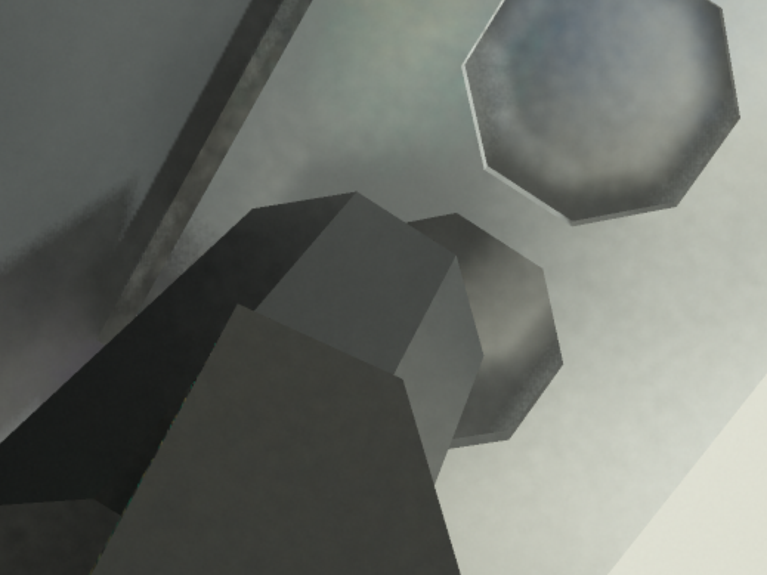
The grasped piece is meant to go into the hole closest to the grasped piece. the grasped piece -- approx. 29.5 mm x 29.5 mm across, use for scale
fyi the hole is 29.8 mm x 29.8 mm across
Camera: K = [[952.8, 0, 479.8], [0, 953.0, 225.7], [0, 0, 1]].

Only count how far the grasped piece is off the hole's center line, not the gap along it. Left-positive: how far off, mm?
8.0 mm

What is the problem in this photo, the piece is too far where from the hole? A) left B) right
A

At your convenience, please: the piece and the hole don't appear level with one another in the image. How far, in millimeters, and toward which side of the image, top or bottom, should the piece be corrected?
Toward the bottom, 5.9 mm

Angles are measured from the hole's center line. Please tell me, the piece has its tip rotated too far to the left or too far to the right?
Too far to the right.

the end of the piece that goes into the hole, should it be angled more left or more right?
left

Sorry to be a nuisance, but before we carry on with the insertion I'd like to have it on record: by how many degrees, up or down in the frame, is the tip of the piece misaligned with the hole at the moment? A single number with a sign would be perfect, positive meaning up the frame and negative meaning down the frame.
+11°
